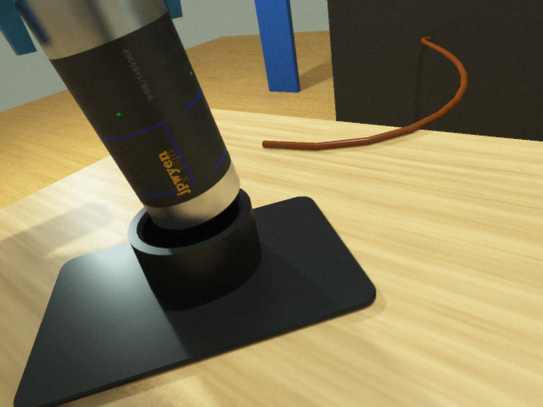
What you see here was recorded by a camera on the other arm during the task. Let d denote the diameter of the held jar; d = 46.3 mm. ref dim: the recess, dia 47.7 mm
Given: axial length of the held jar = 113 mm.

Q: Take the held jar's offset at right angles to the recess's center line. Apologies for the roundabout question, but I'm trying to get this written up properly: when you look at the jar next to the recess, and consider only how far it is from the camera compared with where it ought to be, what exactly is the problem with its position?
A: It's too far from the camera
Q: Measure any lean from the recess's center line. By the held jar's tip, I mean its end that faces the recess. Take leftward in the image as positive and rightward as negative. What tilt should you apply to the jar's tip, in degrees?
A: 9°
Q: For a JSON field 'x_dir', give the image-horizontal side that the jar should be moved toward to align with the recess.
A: left
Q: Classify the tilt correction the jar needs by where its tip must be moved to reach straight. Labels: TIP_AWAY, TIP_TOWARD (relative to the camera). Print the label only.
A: TIP_TOWARD
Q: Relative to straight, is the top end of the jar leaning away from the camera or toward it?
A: It leans 3 degrees toward the camera.
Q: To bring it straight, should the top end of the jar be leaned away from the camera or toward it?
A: Lean it 3 degrees away from the camera.
